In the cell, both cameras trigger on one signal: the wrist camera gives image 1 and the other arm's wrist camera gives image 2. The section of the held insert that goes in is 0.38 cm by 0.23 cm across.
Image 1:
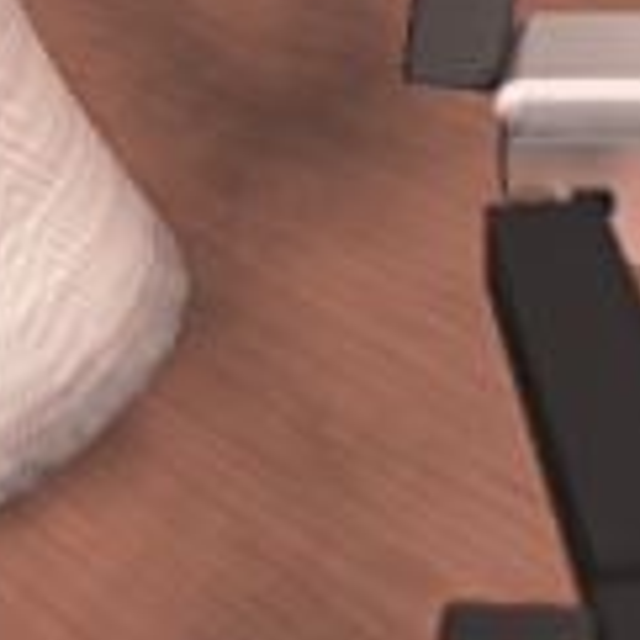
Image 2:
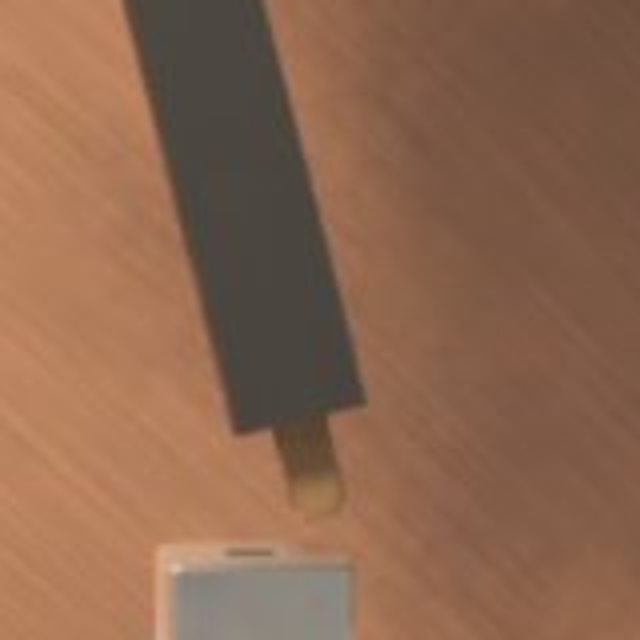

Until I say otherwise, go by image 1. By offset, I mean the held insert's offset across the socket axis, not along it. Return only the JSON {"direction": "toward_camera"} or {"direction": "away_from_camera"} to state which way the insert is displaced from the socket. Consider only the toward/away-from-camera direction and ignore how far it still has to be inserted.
{"direction": "toward_camera"}
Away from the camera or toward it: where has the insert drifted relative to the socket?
Toward it
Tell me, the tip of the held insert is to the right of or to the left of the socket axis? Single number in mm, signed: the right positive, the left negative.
-5
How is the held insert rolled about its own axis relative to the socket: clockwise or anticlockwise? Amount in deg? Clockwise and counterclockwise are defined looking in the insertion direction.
Can't tell exactly from this view: somewhere between 22° clockwise and 7° anticlockwise. I'd look again from closer, or from another side.
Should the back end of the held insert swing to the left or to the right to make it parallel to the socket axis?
left
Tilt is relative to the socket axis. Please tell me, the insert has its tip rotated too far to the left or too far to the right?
Too far to the left.
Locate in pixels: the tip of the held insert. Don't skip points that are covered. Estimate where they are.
[525, 193]
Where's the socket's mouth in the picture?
[588, 203]
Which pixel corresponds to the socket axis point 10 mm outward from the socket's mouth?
[582, 262]
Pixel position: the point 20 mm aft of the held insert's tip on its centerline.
[575, 332]
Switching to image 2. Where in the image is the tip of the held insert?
[322, 519]
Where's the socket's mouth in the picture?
[250, 552]
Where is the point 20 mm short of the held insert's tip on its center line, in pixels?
[252, 239]
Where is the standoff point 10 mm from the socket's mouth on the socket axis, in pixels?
[252, 411]
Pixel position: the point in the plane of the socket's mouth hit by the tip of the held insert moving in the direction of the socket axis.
[321, 556]
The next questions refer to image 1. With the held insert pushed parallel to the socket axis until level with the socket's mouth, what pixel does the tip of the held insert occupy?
[528, 178]
